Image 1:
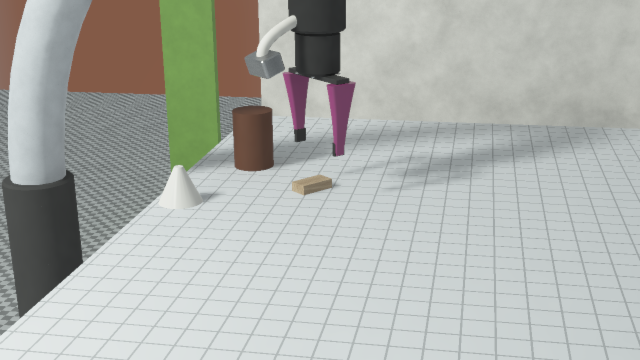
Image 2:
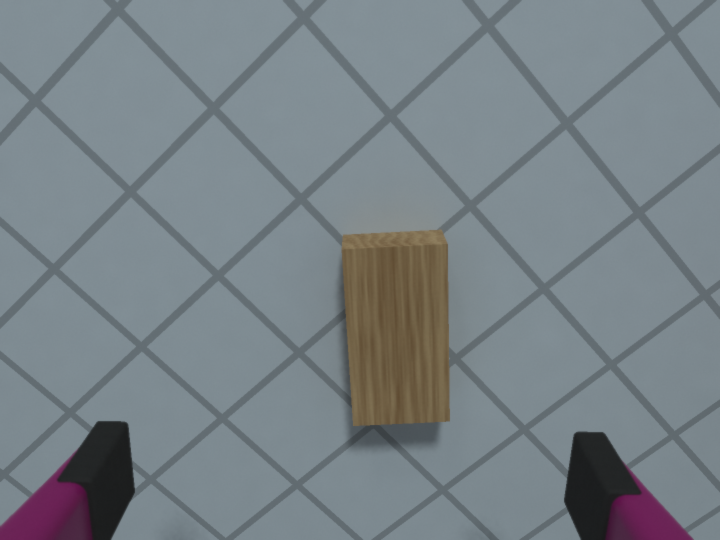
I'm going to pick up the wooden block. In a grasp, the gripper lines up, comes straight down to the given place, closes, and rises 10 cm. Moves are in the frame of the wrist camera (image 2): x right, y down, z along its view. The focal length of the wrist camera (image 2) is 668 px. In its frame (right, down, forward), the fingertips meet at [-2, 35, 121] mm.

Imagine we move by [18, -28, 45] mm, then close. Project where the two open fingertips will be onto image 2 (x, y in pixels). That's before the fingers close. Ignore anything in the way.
[266, 292] and [584, 299]

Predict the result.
It's held firmly, and lifts cleanly.
